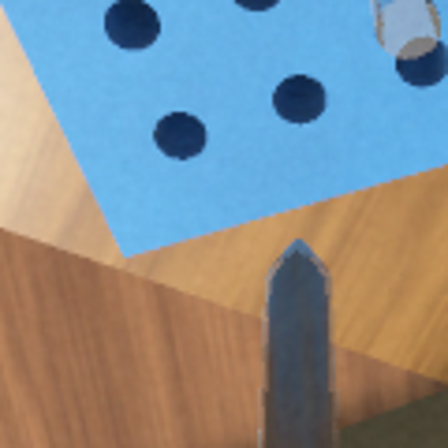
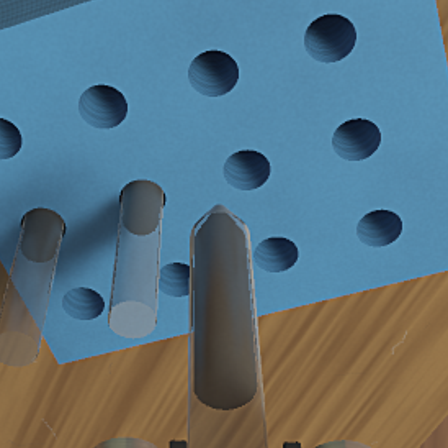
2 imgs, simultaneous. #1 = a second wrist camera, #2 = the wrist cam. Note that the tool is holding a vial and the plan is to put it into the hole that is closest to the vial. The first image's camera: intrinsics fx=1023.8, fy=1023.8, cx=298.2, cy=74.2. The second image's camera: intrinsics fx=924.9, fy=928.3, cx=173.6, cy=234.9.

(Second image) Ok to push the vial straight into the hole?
No. Tilt the vial's tail end 3° farther from the camera, pivoting on its tip. Then slide it straight in.
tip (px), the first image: [298, 245]
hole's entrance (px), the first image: [299, 99]
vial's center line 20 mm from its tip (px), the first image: [298, 353]
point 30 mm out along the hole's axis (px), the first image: [300, 190]
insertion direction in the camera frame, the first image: [0.00, -0.41, 0.91]
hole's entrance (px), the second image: [213, 73]
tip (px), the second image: [218, 210]
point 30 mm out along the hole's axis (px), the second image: [216, 159]
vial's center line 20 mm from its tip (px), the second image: [221, 292]
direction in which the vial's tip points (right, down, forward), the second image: [0.02, -0.54, 0.84]
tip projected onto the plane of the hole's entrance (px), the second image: [214, 73]
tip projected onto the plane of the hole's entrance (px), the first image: [298, 99]
